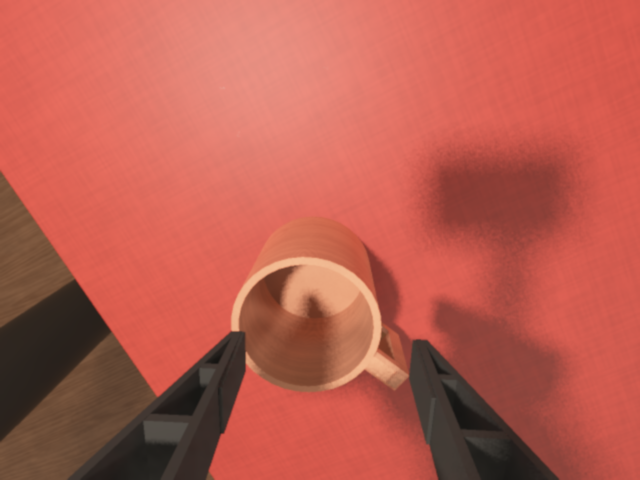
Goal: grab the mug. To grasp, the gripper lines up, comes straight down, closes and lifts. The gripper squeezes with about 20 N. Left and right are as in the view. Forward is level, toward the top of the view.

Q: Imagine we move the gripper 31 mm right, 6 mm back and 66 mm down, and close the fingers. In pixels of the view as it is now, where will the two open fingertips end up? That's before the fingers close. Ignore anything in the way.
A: [328, 296] and [448, 301]

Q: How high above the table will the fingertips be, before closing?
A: 48 mm

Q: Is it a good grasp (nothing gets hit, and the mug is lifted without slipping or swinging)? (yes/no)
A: yes
